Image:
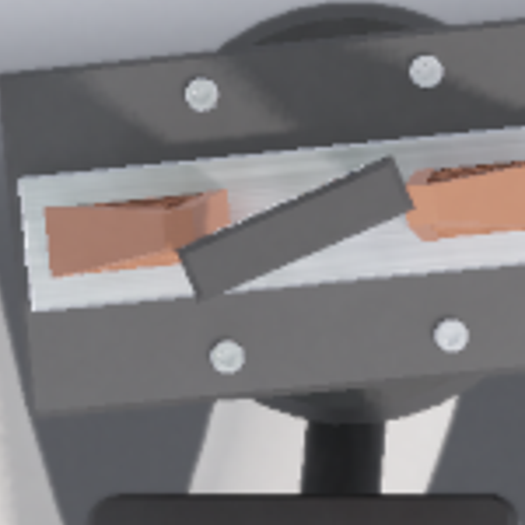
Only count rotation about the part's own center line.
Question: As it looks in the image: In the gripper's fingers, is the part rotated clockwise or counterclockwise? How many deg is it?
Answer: 18° counterclockwise
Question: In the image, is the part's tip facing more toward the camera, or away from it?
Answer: toward
